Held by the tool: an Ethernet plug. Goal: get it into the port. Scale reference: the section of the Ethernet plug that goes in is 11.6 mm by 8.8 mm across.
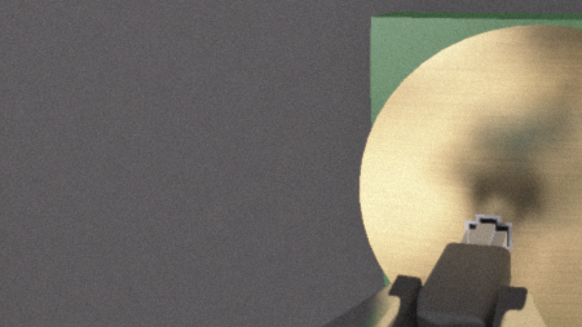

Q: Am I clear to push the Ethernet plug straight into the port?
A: Yes. It's lined up and straight, so push it straight in.
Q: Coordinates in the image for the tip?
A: [487, 239]
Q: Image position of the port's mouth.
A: [488, 235]
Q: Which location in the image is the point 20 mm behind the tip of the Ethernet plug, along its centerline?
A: [474, 273]
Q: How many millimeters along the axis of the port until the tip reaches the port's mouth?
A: 3.1 mm
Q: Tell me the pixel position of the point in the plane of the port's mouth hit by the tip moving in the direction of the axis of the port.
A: [489, 235]
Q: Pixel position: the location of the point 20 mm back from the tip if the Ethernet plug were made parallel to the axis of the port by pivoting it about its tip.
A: [474, 273]
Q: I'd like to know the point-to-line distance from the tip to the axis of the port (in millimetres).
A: 0.1
